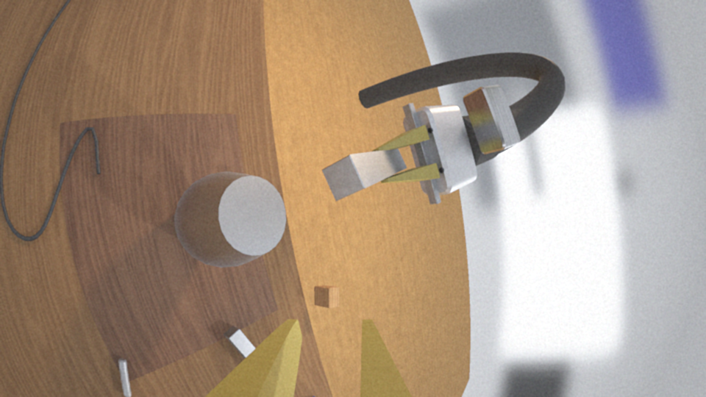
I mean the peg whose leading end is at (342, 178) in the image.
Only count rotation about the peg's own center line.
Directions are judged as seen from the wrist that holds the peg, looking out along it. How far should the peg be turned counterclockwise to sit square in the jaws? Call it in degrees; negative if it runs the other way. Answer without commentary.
9
